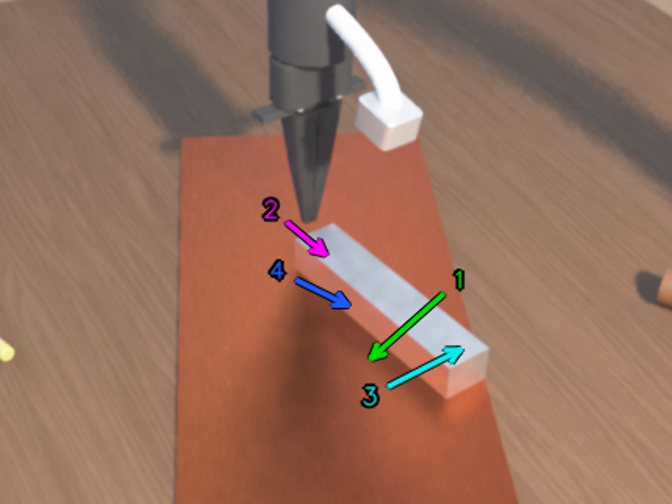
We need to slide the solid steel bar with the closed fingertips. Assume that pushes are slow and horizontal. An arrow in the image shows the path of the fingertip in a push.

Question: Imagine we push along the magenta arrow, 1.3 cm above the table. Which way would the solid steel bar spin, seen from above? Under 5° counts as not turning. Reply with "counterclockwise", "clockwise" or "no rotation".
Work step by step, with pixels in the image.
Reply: The push goes from (287, 223) to (324, 253).
In the image, it goes mostly right.
The center of mass is at (386, 305).
The push's line passes through the center of mass.
Pushing right, through the center of mass, slides it with almost no turn.
Answer: no rotation
